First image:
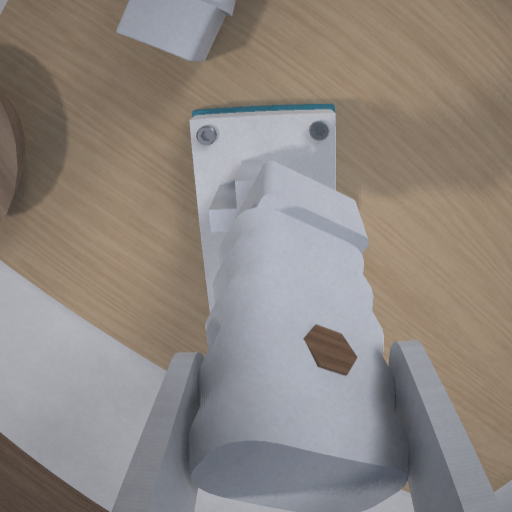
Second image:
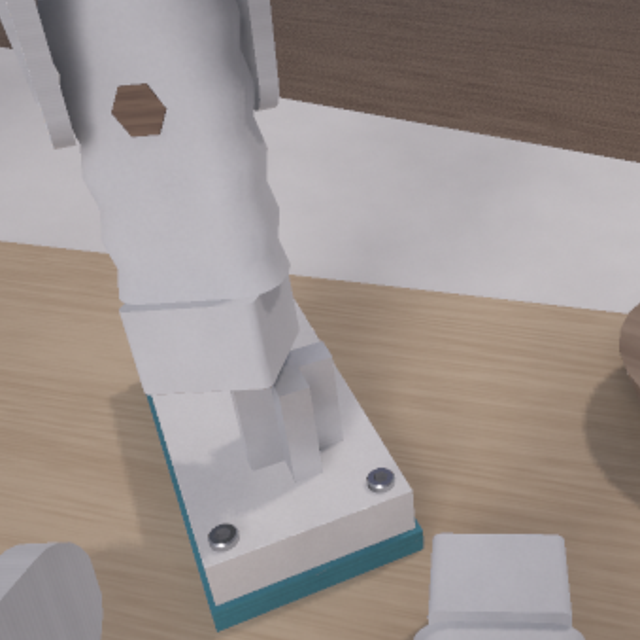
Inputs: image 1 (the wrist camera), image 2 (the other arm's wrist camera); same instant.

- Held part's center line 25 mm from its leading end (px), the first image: [293, 277]
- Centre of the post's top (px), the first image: [249, 219]
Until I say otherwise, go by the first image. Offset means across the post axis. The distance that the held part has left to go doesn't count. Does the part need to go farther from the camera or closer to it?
Farther from the camera, by 2.4 mm.
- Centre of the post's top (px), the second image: [279, 363]
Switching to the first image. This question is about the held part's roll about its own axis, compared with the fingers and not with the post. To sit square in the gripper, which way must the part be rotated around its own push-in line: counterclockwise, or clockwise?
It must be rotated counterclockwise, by 31 degrees.
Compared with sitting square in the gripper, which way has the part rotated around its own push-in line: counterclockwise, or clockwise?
It has rotated clockwise, by 31 degrees.
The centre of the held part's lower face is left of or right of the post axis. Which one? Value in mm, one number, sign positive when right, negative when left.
11.1
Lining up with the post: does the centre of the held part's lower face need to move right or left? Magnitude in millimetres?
11.1 mm left
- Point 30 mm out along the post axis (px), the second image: [258, 246]
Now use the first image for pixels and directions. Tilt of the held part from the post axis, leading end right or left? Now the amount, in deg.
1 degree left
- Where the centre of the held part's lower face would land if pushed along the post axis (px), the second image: [231, 381]
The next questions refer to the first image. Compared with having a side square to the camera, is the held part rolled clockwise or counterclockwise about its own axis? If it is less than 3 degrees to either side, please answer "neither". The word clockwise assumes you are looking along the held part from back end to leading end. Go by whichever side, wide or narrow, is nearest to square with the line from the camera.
Clockwise
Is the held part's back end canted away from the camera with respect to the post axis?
Yes
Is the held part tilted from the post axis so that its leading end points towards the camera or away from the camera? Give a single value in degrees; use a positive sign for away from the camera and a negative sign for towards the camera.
-10
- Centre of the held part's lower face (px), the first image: [289, 220]
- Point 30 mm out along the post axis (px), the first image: [241, 267]
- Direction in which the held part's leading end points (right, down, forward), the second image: [0.09, 0.88, 0.46]
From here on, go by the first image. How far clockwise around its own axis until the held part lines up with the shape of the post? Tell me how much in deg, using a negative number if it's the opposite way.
-29
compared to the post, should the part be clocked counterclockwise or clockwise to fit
counterclockwise
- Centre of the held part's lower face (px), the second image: [226, 359]
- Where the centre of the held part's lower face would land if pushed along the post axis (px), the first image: [289, 213]
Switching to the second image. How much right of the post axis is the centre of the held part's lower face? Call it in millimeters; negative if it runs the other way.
-10.9
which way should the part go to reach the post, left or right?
right
